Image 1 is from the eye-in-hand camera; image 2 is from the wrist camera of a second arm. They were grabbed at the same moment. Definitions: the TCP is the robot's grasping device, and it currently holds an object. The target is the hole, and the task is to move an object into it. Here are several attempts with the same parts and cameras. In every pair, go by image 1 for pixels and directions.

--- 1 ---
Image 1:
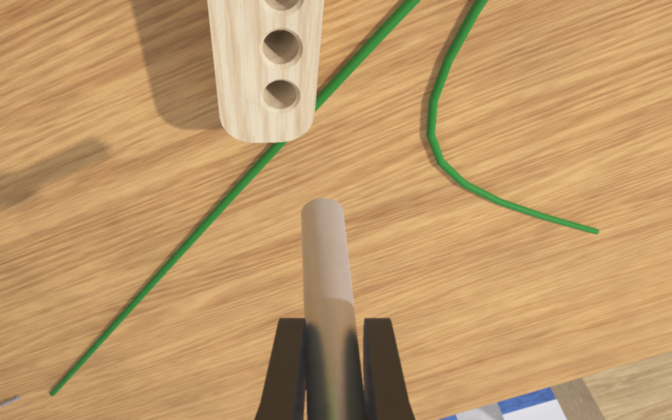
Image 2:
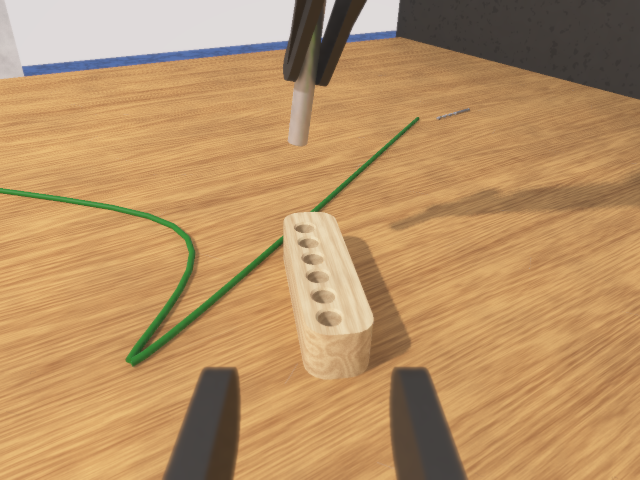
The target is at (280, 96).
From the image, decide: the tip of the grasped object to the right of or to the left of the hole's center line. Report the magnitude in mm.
5 mm right
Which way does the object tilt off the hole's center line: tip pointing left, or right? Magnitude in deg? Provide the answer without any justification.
6 deg right

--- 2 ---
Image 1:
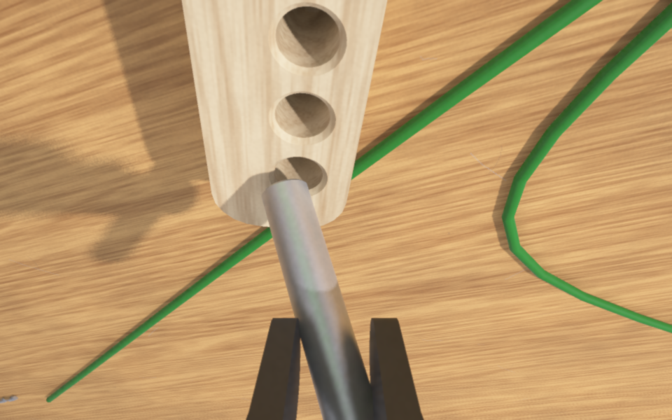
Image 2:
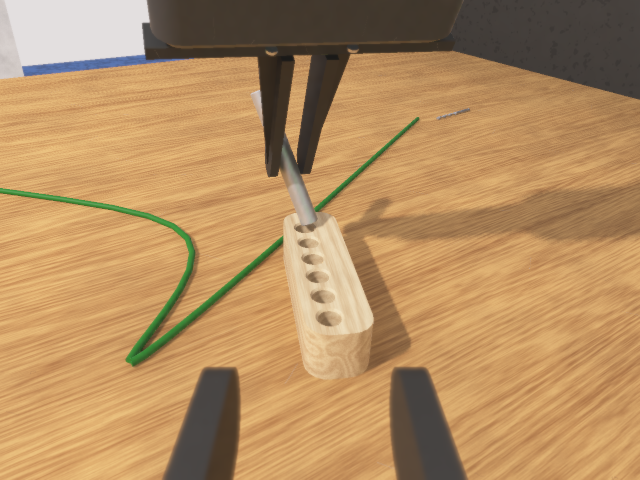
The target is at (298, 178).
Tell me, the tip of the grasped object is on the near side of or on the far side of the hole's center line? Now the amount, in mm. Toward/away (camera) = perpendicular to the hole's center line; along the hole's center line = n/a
2 mm to the far side
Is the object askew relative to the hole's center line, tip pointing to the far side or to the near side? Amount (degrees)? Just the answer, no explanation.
17 deg to the near side
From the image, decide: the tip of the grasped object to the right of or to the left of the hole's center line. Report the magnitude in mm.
3 mm left
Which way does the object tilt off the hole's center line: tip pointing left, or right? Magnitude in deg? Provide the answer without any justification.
20 deg left

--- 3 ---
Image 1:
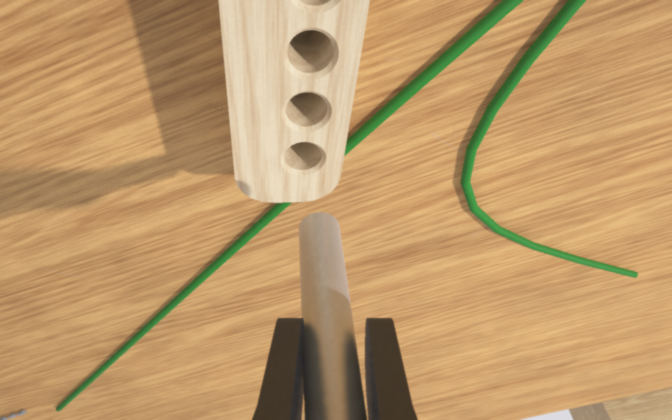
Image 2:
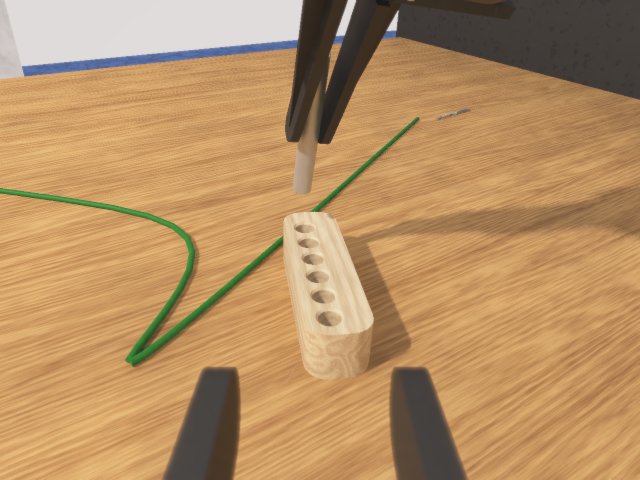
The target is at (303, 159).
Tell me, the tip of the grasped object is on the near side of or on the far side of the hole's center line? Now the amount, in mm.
2 mm to the far side
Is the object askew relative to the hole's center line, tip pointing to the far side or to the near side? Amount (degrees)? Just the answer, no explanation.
12 deg to the far side
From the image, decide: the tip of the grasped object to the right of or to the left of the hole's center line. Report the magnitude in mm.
2 mm right
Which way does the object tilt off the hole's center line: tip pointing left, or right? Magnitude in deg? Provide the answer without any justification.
2 deg right

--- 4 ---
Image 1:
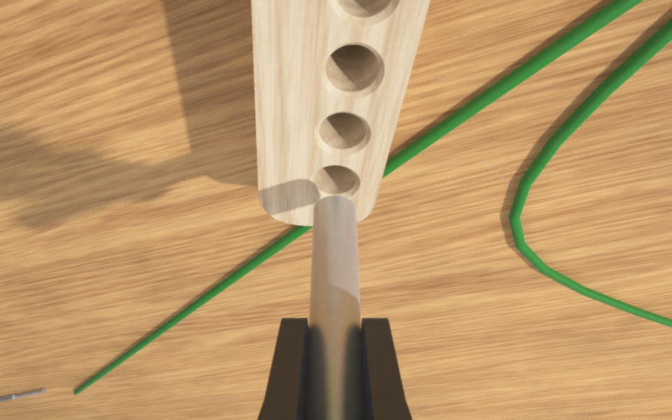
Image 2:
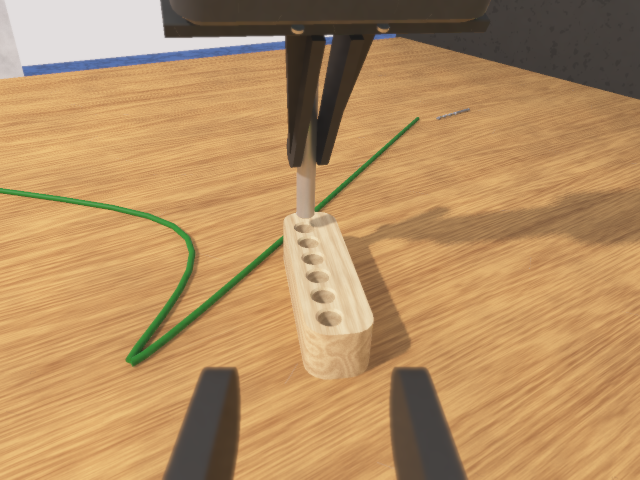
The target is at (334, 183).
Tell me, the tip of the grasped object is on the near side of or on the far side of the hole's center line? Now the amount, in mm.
0 mm
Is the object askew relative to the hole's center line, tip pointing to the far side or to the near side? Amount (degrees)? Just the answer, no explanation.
0 deg
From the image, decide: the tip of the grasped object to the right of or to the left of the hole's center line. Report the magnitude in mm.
0 mm
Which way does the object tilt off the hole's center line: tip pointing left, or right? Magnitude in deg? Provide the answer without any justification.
0 deg

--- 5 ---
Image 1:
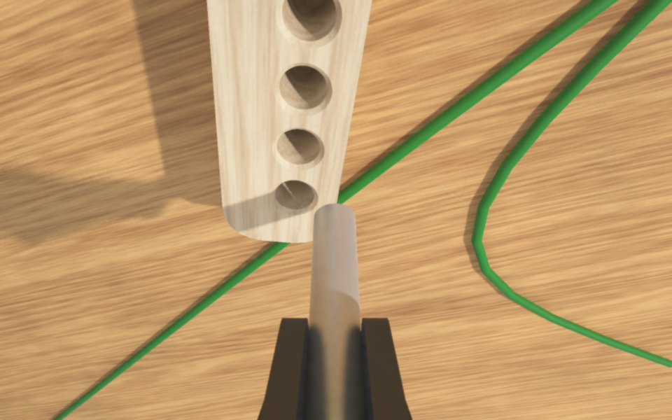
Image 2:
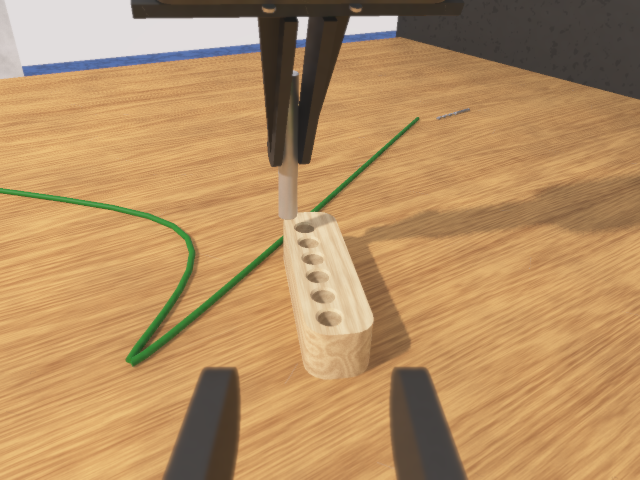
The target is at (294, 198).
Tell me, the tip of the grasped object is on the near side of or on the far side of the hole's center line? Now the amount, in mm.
4 mm to the near side
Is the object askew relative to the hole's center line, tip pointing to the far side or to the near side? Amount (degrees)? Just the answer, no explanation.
0 deg
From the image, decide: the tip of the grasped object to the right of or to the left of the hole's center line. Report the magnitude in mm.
11 mm right
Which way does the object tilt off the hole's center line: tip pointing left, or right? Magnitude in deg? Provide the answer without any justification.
0 deg

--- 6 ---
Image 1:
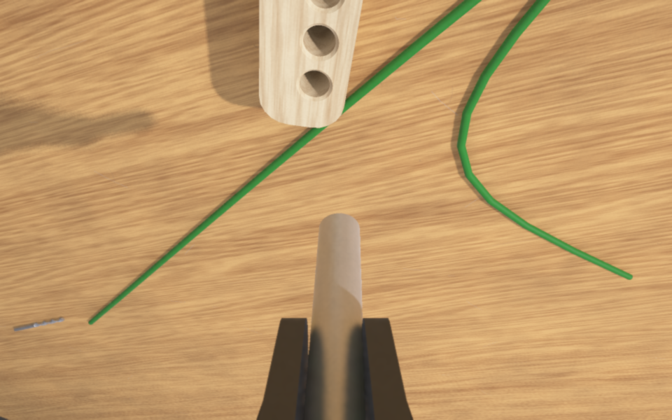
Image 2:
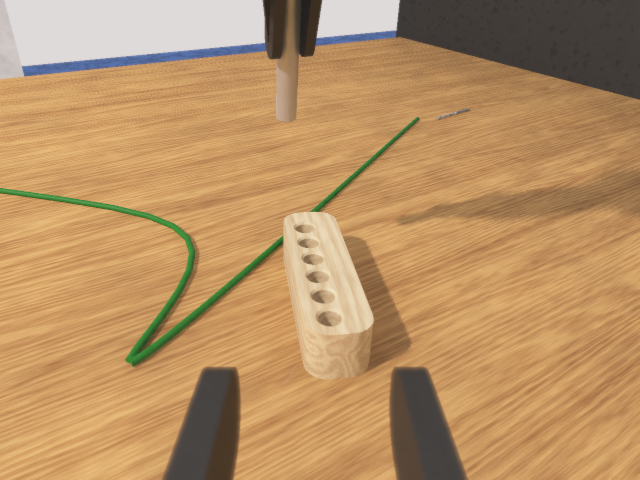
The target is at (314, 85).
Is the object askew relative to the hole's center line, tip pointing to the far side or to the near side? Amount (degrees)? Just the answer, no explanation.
10 deg to the far side
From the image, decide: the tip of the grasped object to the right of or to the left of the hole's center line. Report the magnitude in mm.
11 mm right
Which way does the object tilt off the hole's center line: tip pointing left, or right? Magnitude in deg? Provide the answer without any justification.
0 deg
